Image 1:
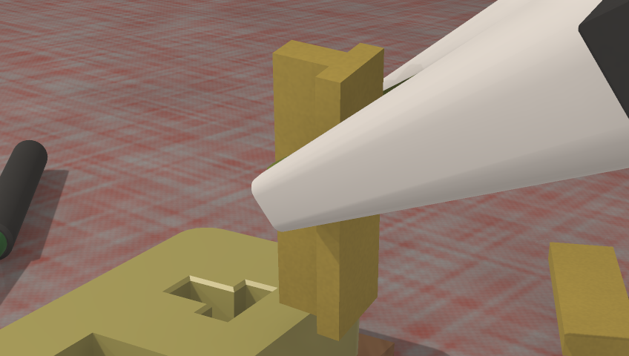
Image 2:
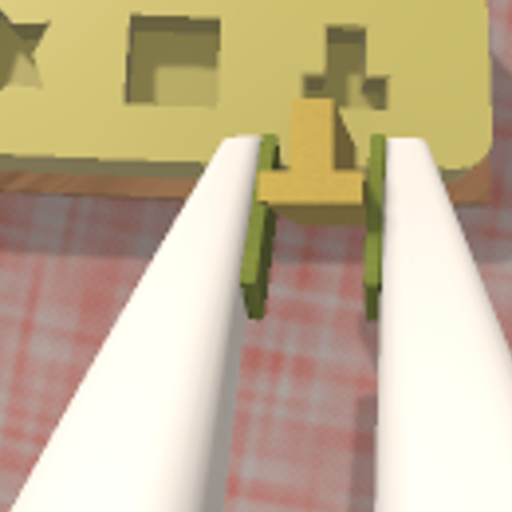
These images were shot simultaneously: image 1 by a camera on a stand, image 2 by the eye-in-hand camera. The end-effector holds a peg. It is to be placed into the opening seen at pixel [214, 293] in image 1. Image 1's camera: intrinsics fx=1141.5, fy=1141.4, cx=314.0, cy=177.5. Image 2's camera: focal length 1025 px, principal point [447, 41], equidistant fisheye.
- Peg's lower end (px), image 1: [322, 306]
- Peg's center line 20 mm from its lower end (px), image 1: [322, 211]
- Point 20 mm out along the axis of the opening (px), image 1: [214, 195]
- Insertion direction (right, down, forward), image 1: [-0.03, 0.94, 0.33]
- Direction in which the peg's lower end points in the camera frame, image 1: [0.01, 0.86, 0.51]
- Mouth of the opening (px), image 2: [347, 67]
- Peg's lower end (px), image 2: [339, 186]
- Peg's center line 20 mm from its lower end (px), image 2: [330, 174]
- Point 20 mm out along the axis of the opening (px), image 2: [360, 35]
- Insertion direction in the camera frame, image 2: [-0.21, 0.30, 0.93]
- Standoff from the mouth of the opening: 4.4 mm
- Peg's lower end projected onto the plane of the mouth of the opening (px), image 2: [337, 190]
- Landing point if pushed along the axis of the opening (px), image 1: [321, 328]
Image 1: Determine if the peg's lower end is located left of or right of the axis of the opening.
Right
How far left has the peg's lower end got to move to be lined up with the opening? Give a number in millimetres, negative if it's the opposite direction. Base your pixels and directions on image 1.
20.0
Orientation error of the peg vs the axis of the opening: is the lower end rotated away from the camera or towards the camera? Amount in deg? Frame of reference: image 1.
11° away
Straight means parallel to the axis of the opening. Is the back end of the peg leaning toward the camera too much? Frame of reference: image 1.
Yes
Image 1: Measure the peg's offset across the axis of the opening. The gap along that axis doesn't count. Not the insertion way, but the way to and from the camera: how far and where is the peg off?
14.1 mm too close to the camera
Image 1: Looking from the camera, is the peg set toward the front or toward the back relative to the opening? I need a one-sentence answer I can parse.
It is set toward the front.
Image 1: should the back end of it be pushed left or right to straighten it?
right
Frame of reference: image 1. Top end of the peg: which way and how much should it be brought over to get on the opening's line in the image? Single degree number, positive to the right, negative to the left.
2°
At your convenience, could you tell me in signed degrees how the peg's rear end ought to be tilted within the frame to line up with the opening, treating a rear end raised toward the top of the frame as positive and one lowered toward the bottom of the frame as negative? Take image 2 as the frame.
+4°
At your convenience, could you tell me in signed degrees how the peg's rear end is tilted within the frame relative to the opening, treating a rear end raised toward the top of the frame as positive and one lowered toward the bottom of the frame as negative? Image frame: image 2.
-4°
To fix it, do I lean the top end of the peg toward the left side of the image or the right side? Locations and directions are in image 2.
Right side
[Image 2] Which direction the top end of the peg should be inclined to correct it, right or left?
It should be inclined to the right.
